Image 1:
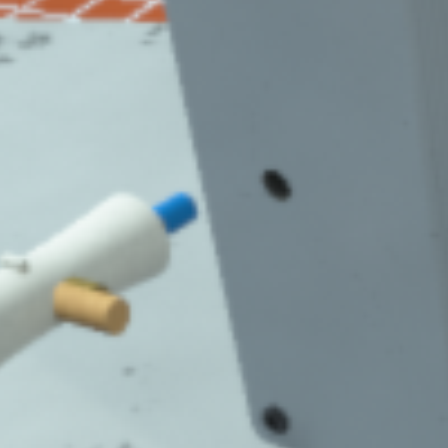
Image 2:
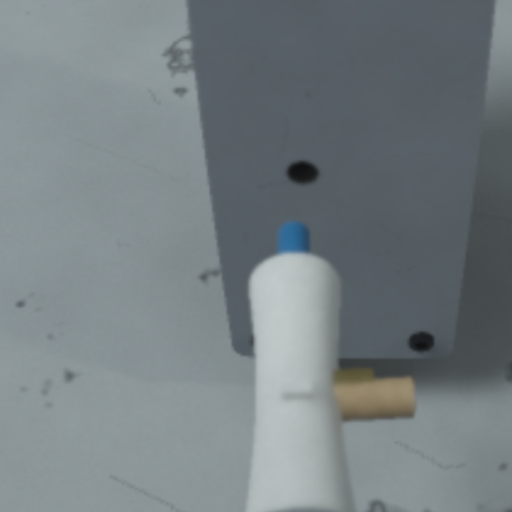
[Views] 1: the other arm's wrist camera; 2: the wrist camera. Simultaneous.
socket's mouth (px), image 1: (276, 185)
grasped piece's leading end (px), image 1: (186, 206)
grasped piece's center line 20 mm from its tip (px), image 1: (77, 270)
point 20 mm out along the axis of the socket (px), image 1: (173, 260)
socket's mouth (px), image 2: (302, 173)
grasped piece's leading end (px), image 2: (293, 232)
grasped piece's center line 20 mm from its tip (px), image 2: (296, 353)
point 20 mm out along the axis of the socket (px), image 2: (295, 285)
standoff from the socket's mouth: 15.8 mm
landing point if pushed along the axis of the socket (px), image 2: (299, 145)
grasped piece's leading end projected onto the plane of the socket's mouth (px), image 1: (268, 148)
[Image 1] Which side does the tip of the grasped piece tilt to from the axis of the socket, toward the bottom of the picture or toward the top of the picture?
down
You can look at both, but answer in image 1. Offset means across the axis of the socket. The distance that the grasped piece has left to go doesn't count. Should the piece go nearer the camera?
No
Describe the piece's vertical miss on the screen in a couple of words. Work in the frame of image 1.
Too far up
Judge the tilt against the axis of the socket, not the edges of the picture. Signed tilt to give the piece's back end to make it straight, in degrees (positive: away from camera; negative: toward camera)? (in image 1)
+7°
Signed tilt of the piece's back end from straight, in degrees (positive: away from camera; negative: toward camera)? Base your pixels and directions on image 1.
-7°
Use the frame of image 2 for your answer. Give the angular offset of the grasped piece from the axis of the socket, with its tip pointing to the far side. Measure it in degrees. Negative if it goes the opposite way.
+7
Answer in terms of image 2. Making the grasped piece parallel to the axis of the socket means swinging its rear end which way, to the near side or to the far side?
far side
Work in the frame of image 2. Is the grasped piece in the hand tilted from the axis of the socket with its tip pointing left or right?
left
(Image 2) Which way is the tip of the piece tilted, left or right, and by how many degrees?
Left, 3 degrees
